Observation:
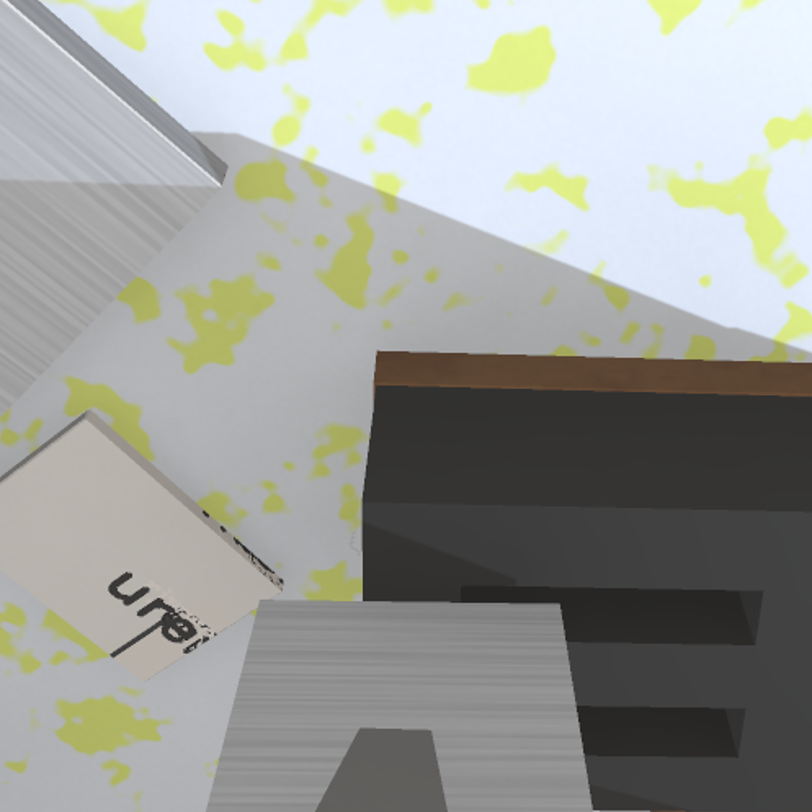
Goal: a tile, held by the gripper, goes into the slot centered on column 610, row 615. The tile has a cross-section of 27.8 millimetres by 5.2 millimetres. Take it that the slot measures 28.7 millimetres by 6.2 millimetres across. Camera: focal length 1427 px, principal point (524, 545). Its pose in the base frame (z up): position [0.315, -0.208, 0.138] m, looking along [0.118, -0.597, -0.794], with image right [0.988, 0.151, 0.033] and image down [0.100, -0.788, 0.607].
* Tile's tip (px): (410, 625)
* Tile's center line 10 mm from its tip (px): (408, 680)
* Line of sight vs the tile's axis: 28 degrees
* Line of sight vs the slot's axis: 33 degrees
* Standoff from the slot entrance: 2 mm
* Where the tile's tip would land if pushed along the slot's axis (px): (411, 614)
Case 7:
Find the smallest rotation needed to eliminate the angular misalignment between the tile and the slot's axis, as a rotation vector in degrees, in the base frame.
[5, 0, 0]
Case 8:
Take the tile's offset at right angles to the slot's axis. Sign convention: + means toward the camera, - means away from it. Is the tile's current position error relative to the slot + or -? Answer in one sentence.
The error is +.
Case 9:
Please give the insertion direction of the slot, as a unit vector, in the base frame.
[0.01, -0.13, -0.99]
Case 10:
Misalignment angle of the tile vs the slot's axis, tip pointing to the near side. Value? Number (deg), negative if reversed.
-5
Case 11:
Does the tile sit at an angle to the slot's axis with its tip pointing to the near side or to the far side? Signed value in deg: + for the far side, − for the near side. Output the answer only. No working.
5
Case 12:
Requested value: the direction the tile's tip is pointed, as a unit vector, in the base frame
[0.01, -0.21, -0.98]
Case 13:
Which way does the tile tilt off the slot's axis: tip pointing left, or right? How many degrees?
Left, 1 degree
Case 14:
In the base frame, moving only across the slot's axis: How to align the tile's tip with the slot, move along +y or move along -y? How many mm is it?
+y, 2 mm
